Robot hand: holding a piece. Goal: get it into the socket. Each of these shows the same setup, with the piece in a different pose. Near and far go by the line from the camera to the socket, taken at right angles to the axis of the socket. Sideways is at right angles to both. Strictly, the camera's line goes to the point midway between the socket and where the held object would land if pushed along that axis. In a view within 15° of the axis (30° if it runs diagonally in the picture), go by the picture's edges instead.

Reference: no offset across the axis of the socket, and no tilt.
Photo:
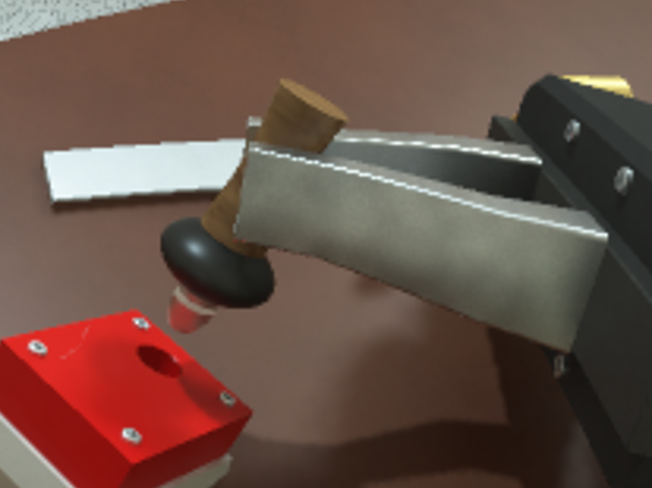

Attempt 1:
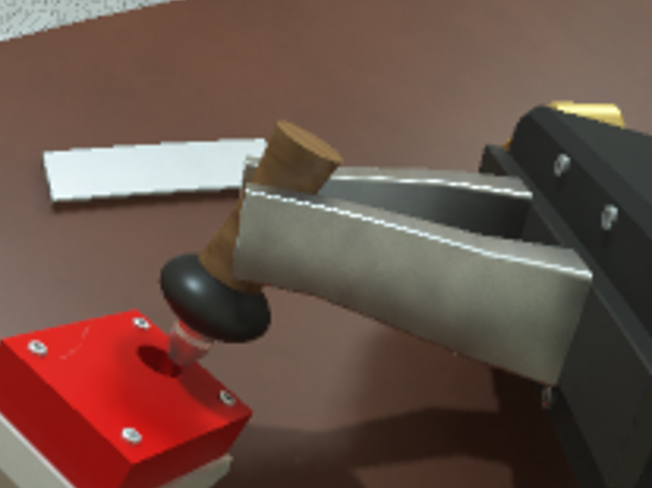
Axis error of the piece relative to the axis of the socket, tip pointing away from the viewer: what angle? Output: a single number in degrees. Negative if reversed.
0.0
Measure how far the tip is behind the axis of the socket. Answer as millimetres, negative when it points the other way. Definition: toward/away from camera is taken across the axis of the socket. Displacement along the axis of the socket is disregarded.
3.6
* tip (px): (178, 358)
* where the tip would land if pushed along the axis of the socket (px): (176, 362)

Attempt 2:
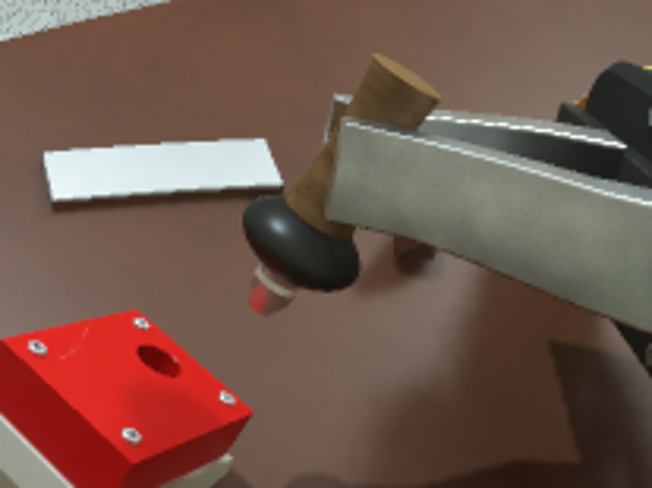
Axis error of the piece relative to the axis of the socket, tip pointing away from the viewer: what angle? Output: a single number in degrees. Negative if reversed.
2.9
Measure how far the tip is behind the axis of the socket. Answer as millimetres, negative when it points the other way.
-2.5
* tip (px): (259, 308)
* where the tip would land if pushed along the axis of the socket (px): (204, 394)

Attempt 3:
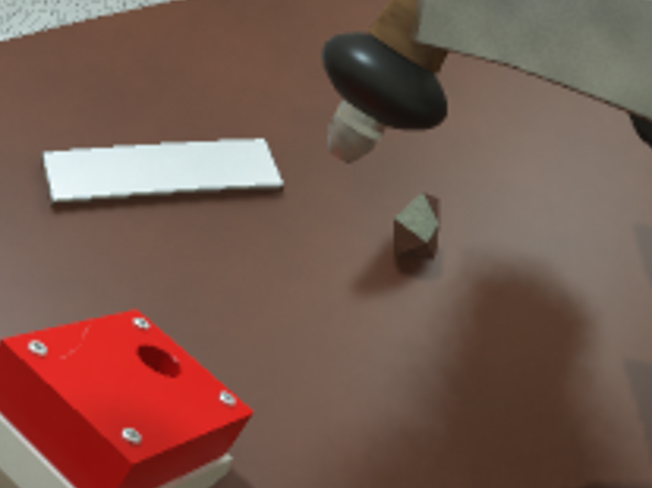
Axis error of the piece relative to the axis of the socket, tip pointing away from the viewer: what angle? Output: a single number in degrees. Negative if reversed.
0.0
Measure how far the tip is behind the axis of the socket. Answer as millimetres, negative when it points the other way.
-5.0
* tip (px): (339, 156)
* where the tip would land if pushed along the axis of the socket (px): (192, 392)

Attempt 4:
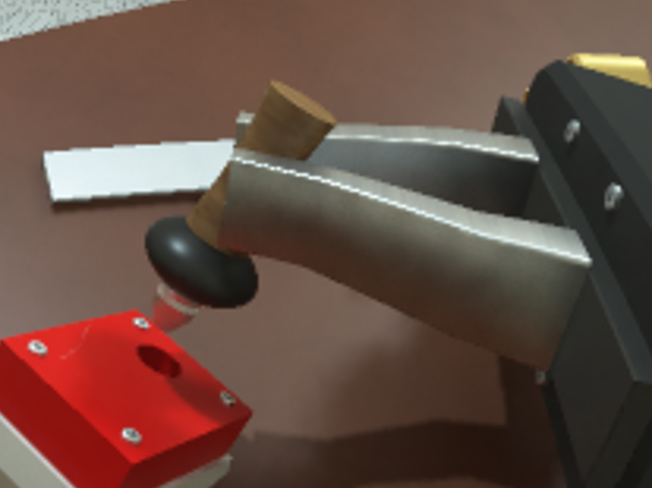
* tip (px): (161, 324)
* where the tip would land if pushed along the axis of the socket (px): (145, 353)

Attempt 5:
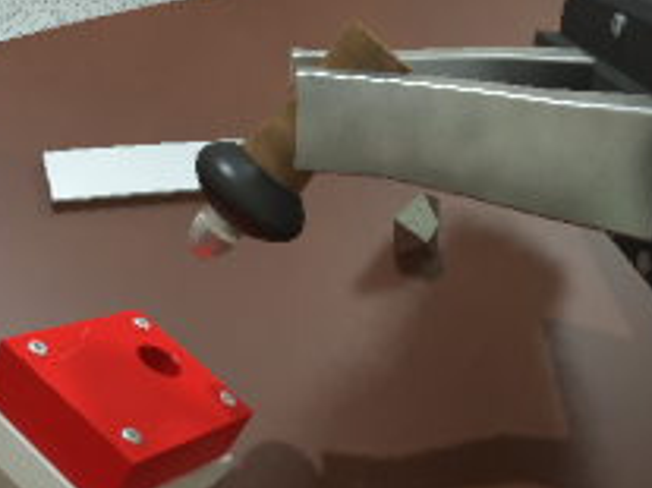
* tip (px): (197, 252)
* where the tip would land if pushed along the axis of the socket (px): (140, 351)
